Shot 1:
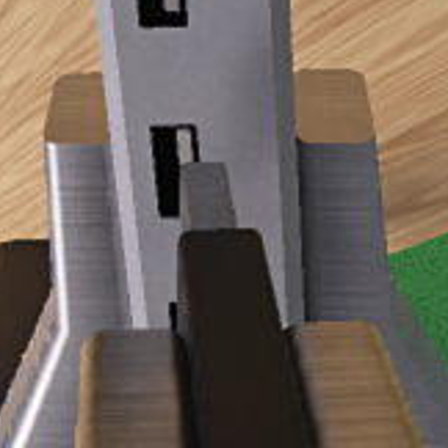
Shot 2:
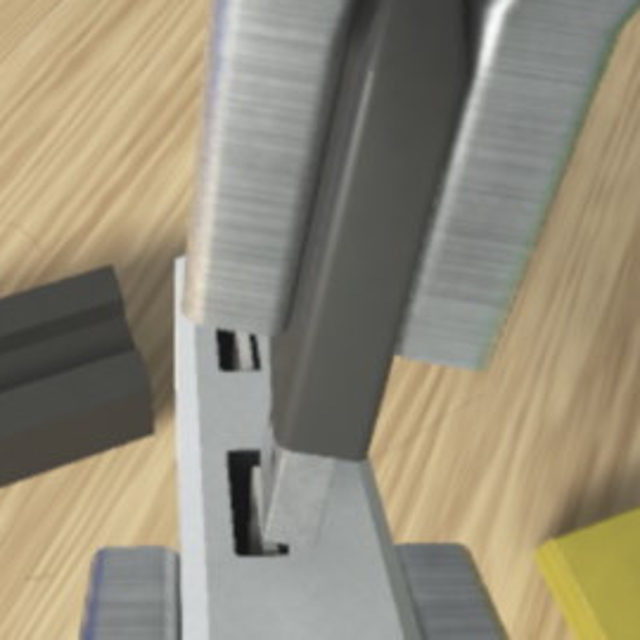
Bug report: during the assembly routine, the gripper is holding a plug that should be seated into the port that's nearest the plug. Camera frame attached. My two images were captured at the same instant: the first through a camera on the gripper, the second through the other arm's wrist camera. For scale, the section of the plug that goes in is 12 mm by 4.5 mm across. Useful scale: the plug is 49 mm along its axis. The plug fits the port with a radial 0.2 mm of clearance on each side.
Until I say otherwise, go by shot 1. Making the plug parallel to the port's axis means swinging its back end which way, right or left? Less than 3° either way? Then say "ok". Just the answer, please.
Left
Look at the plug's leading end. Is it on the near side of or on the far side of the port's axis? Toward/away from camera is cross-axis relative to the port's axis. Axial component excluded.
Far side
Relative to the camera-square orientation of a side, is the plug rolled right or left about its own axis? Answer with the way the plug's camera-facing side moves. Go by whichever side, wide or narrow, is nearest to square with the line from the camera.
Right
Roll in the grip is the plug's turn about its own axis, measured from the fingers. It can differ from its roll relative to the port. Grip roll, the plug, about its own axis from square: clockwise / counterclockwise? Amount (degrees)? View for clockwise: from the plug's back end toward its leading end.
0.0°
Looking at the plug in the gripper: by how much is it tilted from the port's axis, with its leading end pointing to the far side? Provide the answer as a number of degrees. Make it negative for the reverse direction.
1.5
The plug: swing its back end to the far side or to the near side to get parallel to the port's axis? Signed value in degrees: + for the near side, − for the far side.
-1.5
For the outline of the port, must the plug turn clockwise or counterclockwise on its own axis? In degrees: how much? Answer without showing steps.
4.7° counterclockwise
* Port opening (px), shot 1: [177, 172]
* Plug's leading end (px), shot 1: [201, 208]
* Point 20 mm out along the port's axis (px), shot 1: [167, 338]
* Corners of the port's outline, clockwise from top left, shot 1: [149, 124], [196, 124], [204, 219], [159, 218]
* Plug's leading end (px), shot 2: [285, 491]
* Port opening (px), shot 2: [255, 499]
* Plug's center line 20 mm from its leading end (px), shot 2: [330, 303]
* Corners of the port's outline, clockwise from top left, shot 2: [225, 449], [274, 449], [290, 556], [234, 556]
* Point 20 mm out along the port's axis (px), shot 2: [263, 318]
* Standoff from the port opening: 2.9 mm
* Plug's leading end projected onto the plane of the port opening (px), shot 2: [284, 516]
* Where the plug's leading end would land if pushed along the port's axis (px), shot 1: [202, 187]
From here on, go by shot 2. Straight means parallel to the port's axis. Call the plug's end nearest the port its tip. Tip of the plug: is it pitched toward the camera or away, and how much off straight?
Toward, 1.8°
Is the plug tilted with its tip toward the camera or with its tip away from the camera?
It's tilted 1.8° with its tip toward the camera.
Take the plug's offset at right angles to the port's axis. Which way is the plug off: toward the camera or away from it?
Toward the camera, 1.6 mm.
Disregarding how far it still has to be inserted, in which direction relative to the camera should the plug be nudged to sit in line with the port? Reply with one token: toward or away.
away
